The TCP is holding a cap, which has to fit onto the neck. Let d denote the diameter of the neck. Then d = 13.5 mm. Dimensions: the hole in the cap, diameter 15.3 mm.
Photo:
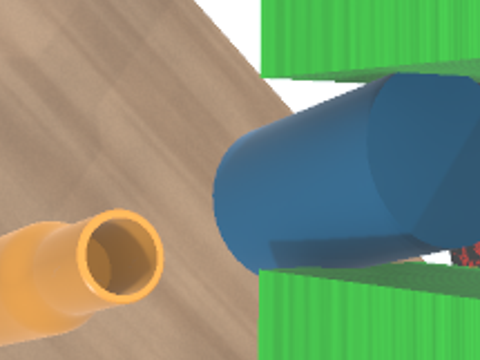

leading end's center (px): [280, 204]
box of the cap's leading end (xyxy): [211, 127, 345, 282]
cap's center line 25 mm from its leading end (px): [415, 163]
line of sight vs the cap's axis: 33°
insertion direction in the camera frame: [-0.53, 0.19, 0.82]
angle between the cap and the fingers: 11°
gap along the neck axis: 43.0 mm
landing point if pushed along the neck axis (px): [122, 252]
